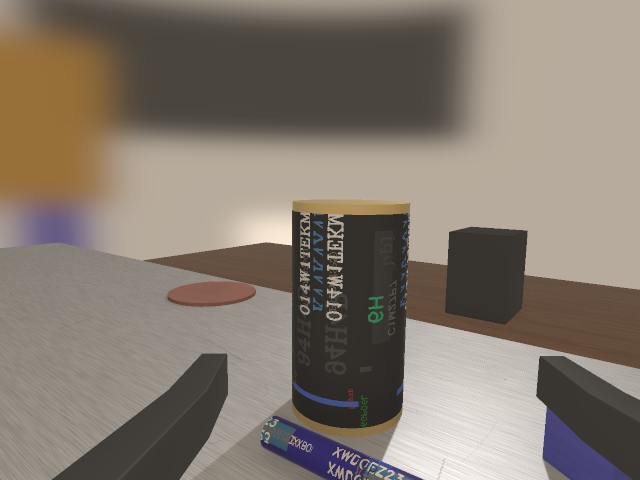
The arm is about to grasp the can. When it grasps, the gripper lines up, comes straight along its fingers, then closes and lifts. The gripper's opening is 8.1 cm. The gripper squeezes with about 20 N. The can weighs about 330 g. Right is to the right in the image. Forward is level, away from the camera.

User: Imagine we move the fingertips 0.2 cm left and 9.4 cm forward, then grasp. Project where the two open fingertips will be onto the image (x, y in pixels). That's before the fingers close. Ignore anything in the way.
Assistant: [265, 287] and [433, 288]

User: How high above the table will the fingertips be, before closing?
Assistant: 8.2 cm

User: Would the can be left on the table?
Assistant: Yes
